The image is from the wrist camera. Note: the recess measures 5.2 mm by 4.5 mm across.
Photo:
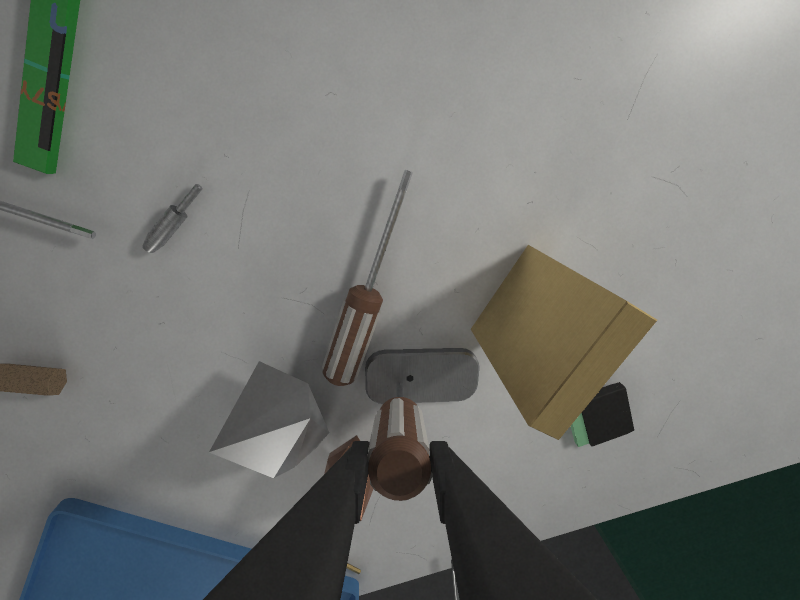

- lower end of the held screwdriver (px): (399, 385)
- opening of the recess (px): (410, 378)
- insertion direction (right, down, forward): [-0.08, -0.35, 0.93]
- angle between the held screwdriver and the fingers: 0.0°
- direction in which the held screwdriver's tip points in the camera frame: [0.00, 0.00, 1.00]
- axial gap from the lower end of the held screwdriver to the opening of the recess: 0.21 cm
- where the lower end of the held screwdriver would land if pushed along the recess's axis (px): (399, 383)
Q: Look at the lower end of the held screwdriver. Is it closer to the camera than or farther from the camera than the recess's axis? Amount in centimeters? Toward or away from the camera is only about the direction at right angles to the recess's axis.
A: farther, 0.26 cm
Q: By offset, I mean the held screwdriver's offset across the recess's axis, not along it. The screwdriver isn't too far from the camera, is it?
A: Yes, it is.
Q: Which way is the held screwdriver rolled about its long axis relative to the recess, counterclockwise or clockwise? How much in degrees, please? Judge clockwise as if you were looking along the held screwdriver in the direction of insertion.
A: Can't tell exactly from this view: probably between 21.0° clockwise and 18.0° counterclockwise. I'd look again from closer, or from another side.
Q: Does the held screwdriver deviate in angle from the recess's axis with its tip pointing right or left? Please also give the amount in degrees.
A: right, 1.4°
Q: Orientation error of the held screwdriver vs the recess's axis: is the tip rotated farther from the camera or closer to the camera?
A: farther
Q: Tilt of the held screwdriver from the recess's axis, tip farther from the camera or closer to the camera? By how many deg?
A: farther, 20.8°
